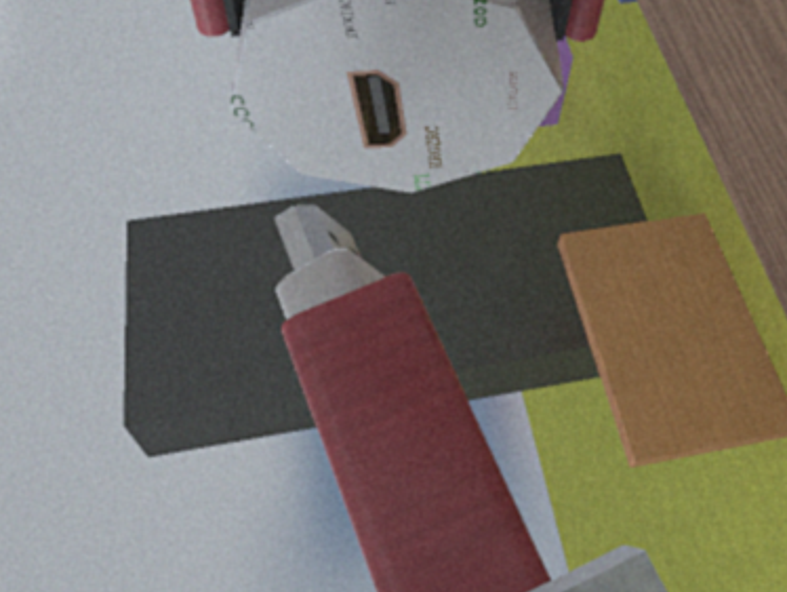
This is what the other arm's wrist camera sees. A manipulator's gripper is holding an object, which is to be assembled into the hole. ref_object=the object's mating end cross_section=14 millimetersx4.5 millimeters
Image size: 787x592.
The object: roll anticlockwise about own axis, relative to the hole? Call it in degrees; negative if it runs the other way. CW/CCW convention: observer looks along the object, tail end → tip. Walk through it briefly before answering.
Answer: Across its tip, its midline runs from (302, 236) to (332, 218)
Matched to the hole, that would run from (300, 234) to (334, 220)
So it's rolled about 18° anticlockwise
Answer: 18
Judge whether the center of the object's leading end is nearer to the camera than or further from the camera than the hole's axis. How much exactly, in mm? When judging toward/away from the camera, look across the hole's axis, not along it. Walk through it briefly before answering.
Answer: Tip at (317, 227), hole at (379, 111)
Gap along the axis ≈ 13.6 mm
Pushed straight in, it lands at (322, 139)
Its miss has a component of 30.5 px further from the camera
Scale that way ≈ 4.73 px/mm
Offset = 30.5 / 4.73 = 6.4 mm
Answer: further, 6.4 mm
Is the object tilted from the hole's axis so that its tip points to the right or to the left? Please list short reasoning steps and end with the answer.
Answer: Tip at (317, 227)
10 mm back along its center line: (345, 294)
If it were straight, that would be at (313, 300)
The difference has a component of 31.4 px to the right
At about 8.56 px/mm, that's 31.4 / 8.56 = 3.7 mm
Its tail end leans asin(3.7 / 10) = 22° that way, so its tip points to the left
Answer: left
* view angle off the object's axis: 59 degrees
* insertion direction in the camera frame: [-0.04, -0.84, 0.53]
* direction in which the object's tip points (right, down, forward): [-0.40, -0.78, 0.48]
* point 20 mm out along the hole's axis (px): (378, 248)
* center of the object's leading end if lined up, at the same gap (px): (378, 201)
